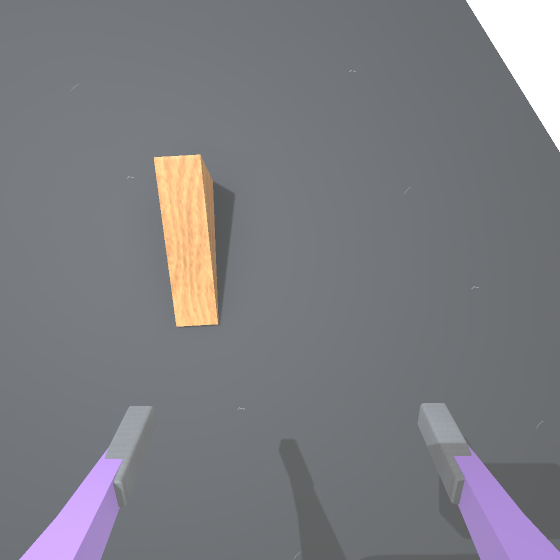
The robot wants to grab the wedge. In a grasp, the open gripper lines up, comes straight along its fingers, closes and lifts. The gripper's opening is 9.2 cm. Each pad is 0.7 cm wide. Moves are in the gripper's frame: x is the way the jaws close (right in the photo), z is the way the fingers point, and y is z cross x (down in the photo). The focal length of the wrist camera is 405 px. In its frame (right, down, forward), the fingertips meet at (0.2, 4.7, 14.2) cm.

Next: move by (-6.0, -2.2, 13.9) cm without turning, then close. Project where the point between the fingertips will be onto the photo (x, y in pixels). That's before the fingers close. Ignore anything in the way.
(190, 238)

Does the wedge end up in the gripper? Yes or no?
Yes

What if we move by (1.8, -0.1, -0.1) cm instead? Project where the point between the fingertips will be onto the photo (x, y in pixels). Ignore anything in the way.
(338, 415)
